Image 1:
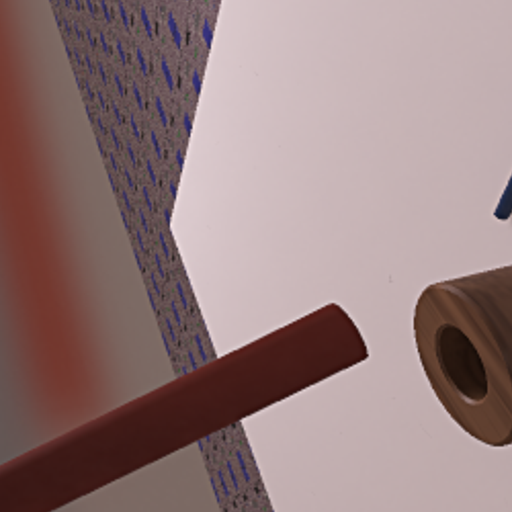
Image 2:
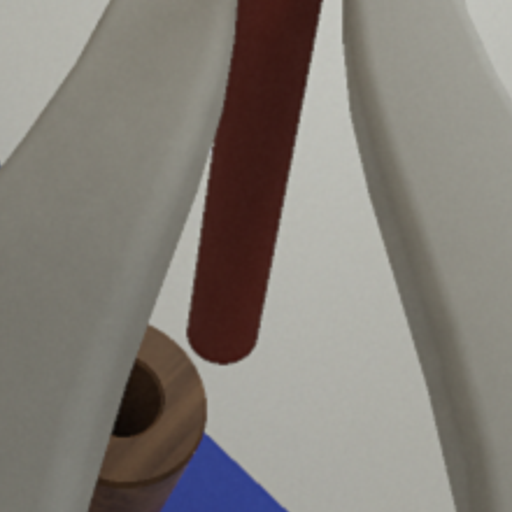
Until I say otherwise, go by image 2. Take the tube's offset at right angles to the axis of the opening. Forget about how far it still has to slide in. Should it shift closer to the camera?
Yes
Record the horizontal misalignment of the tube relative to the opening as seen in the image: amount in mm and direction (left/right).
5.4 mm right
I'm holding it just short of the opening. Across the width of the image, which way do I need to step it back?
To the left.
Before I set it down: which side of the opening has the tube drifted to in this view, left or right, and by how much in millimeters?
Right, 5.4 millimeters
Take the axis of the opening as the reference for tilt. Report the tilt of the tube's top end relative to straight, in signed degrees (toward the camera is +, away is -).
+6°
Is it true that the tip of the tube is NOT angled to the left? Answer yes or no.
yes
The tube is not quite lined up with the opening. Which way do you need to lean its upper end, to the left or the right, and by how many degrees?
To the right, 12°
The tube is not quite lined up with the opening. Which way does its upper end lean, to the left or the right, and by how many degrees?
To the left, 12°
